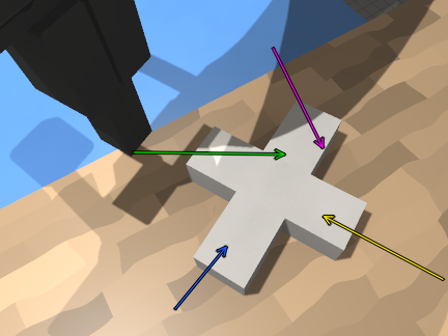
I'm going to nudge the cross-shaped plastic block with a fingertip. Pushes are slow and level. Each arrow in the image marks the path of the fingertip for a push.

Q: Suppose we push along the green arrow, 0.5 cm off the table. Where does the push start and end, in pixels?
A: From (133, 152) to (283, 154)

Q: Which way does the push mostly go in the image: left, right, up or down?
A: right

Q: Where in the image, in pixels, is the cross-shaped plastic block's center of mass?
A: (272, 191)

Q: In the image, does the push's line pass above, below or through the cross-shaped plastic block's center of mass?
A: Above it

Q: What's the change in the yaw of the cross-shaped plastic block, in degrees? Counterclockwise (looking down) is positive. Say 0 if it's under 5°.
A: -27
